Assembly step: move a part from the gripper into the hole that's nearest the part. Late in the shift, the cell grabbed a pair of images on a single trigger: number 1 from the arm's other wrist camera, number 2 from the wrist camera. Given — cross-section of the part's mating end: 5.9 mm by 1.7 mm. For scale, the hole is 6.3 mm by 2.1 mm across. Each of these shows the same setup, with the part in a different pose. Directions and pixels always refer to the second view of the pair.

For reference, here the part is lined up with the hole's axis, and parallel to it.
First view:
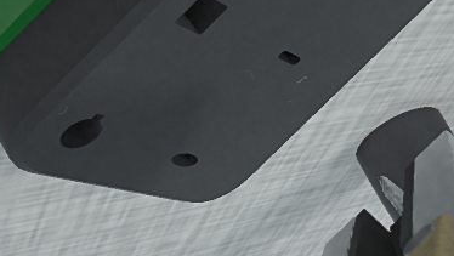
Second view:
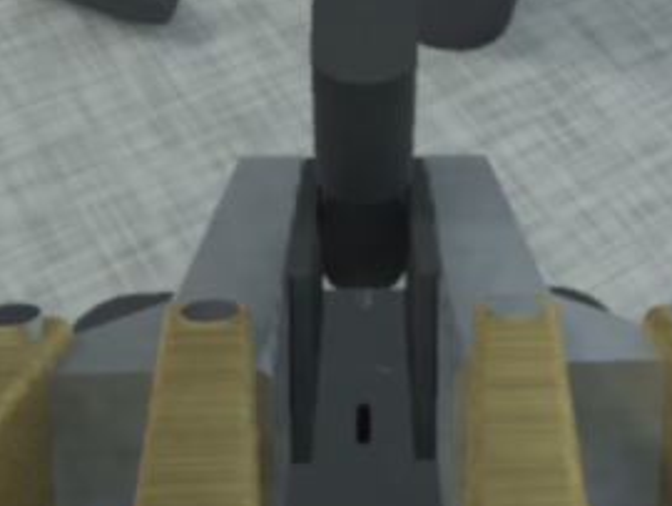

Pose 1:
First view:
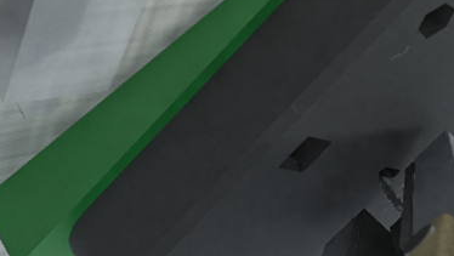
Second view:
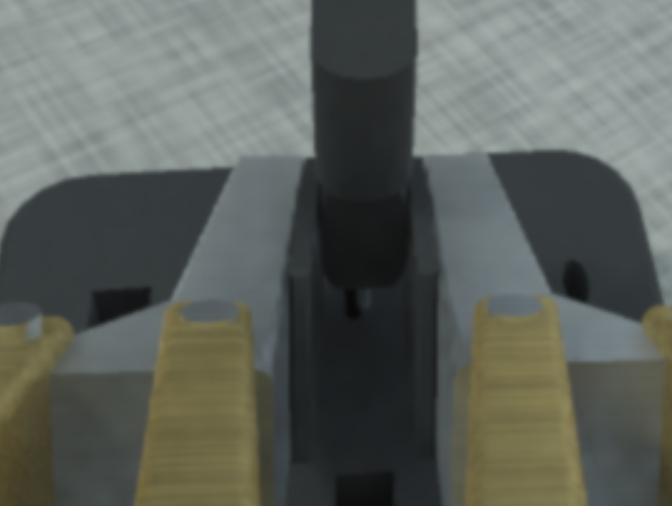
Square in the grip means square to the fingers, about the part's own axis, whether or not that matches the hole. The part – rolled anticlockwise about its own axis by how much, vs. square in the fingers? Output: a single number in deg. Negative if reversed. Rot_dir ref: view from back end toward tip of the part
0.0
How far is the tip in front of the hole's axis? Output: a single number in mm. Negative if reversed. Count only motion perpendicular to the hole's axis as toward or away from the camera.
1
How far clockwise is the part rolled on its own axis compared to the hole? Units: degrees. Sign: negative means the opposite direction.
3.4
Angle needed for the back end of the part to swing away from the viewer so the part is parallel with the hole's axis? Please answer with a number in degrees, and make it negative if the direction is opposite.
0.0
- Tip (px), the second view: (364, 302)
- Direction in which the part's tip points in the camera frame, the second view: [-0.07, 0.70, 0.71]
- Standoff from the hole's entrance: 0 mm

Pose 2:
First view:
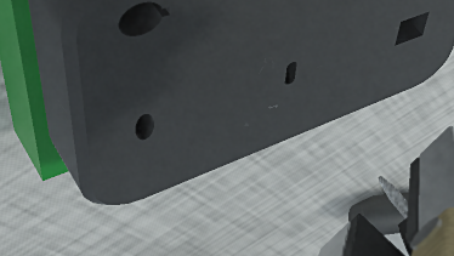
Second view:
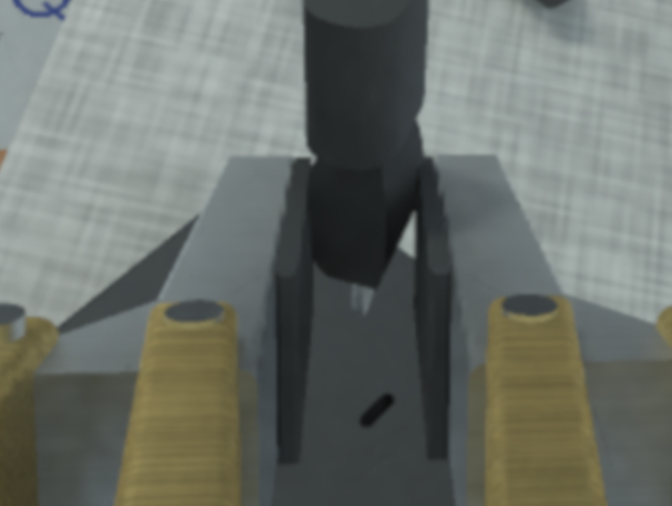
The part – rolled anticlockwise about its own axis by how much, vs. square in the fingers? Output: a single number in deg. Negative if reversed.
-20.7
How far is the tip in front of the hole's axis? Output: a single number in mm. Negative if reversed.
2
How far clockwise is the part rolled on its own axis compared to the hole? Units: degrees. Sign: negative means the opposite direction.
-22.3
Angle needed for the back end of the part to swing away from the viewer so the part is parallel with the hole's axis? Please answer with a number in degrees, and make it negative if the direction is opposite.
-9.0
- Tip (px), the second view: (363, 310)
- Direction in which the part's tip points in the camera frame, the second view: [-0.07, 0.79, 0.60]
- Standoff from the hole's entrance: 30 mm

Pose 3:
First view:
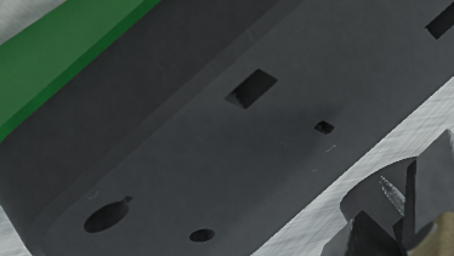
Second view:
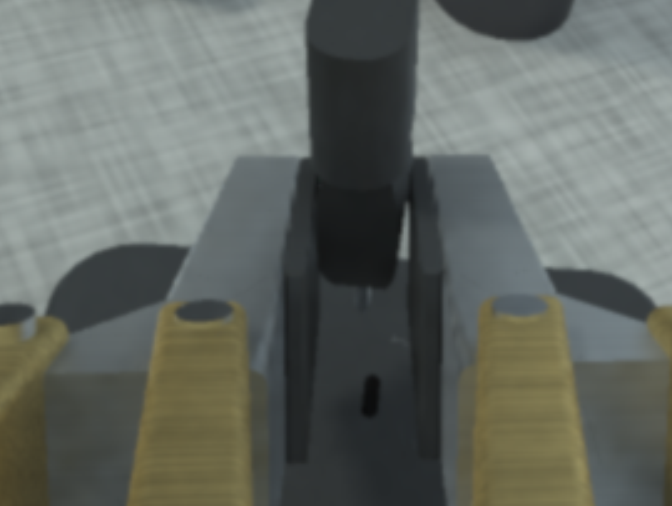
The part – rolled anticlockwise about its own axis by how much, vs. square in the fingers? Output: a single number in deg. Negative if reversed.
-8.3
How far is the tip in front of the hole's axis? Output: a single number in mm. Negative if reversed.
-5
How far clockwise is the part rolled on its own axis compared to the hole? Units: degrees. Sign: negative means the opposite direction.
3.3
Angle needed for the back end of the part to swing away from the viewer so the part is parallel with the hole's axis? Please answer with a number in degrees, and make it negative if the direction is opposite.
-0.1
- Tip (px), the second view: (364, 305)
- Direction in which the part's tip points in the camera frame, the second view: [-0.07, 0.74, 0.67]
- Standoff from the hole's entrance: 12 mm

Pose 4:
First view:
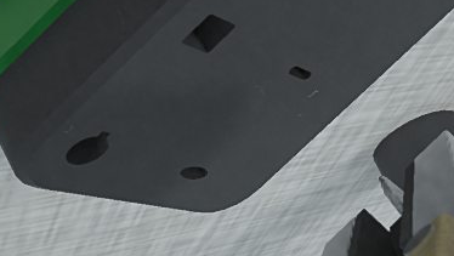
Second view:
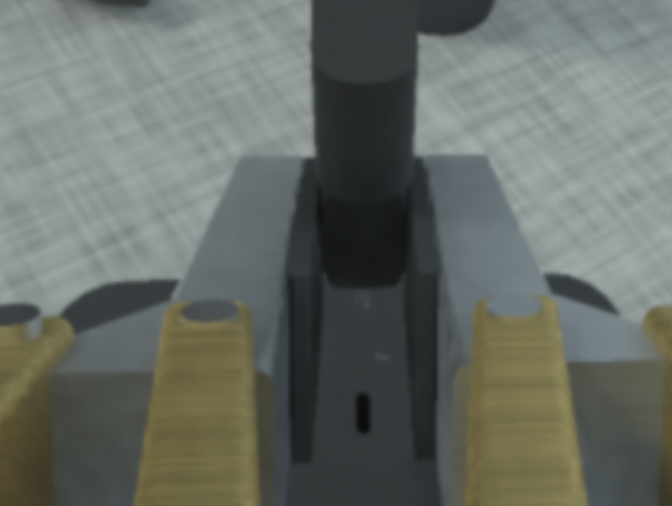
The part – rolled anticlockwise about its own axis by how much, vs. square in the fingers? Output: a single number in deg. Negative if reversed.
0.6
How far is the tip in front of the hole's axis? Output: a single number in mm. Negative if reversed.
-1
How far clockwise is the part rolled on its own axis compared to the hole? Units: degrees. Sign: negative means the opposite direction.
1.0
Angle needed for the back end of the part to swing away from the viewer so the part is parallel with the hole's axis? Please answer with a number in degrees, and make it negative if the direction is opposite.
-0.2
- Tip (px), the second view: (363, 301)
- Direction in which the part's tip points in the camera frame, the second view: [-0.07, 0.69, 0.72]
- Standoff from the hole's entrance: 27 mm
